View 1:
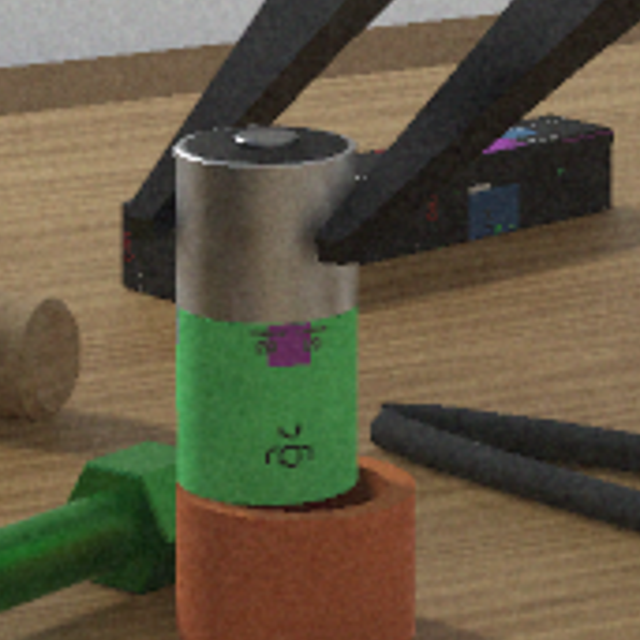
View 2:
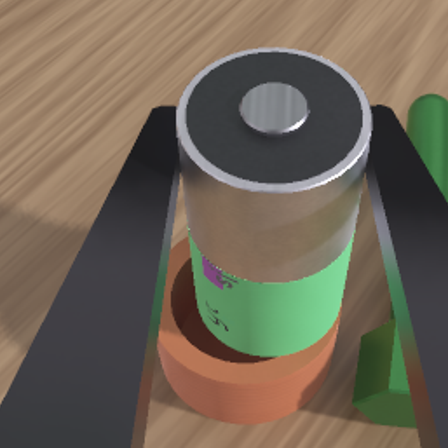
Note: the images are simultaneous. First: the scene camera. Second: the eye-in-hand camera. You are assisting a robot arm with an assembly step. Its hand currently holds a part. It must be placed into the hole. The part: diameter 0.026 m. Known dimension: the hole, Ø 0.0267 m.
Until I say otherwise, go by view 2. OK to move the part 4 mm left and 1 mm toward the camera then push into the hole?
Yes. It's already straight, so go ahead.
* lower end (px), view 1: (267, 480)
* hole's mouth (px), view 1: (295, 484)
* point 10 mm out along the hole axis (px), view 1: (295, 418)
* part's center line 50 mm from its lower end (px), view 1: (266, 143)
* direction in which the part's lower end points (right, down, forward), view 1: [0.02, 0.97, 0.26]
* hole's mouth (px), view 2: (245, 297)
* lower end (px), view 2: (269, 293)
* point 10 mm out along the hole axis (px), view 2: (244, 270)
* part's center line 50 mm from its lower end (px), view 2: (274, 112)
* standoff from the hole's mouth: 0 mm
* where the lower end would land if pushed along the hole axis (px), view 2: (269, 294)
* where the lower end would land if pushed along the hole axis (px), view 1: (267, 481)
